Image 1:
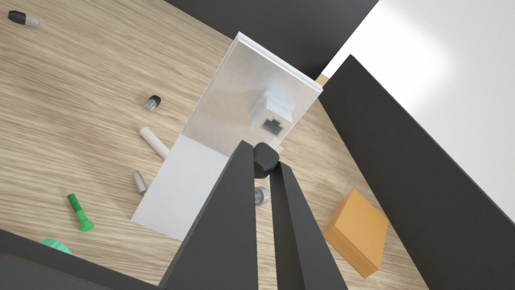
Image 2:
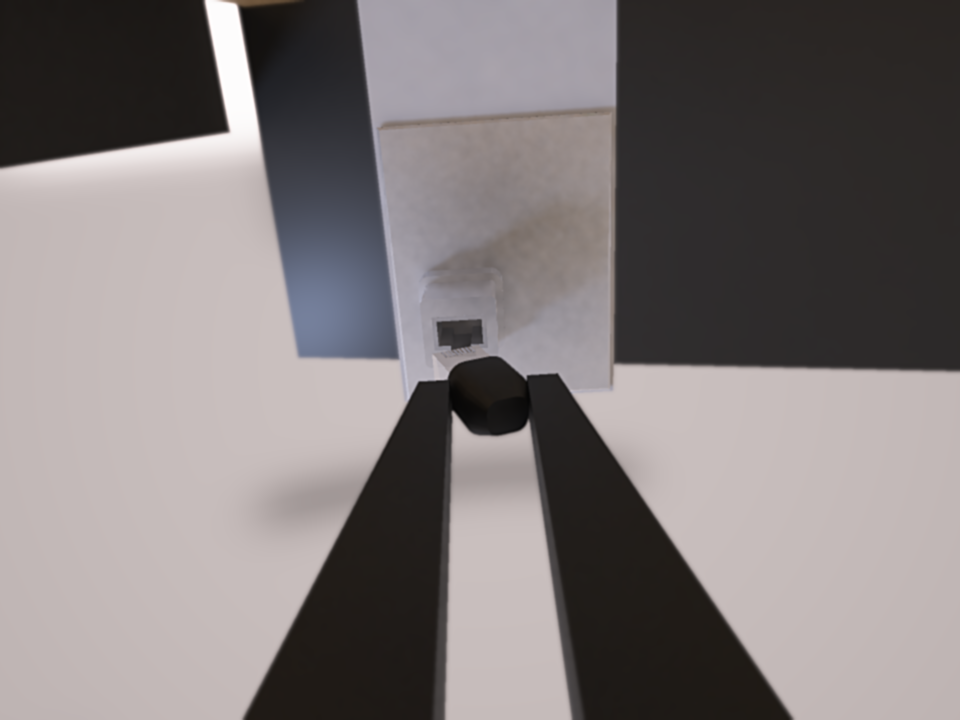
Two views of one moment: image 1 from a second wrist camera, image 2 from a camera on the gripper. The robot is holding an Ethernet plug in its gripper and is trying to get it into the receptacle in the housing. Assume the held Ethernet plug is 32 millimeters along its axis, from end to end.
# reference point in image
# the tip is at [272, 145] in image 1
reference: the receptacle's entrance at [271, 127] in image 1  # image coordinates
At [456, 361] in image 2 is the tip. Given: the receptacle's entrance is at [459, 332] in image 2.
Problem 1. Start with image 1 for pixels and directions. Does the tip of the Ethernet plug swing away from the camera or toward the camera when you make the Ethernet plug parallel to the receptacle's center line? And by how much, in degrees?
toward, 14°
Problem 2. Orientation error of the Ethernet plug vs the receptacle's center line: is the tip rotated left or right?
right
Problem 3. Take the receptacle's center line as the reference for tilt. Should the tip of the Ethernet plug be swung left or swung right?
It should be swung left.
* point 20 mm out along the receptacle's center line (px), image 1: [272, 145]
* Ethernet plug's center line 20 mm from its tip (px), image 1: [262, 159]
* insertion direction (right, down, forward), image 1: [0.02, -0.57, 0.82]
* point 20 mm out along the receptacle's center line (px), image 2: [456, 360]
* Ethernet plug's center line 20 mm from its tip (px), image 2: [486, 393]
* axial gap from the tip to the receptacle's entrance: 20.4 mm
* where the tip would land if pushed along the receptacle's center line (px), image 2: [459, 332]
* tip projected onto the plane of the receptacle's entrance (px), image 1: [272, 127]
